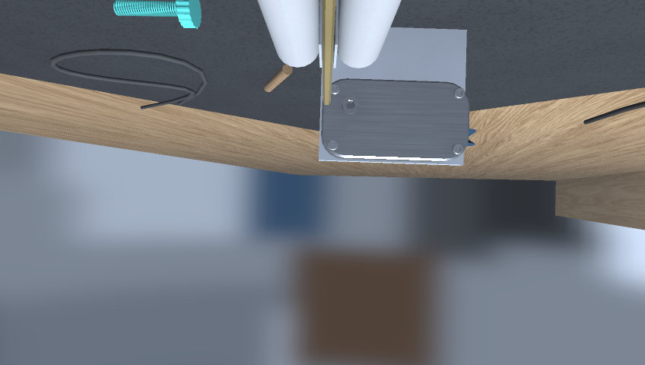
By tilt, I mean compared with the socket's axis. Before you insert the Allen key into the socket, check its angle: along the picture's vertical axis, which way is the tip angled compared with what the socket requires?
Down
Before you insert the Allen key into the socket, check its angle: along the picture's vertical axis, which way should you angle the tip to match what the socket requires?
Up
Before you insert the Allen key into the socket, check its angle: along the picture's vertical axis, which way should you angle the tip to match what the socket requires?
Up
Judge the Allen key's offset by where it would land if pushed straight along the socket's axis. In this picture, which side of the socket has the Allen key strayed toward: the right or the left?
It has strayed toward the left.
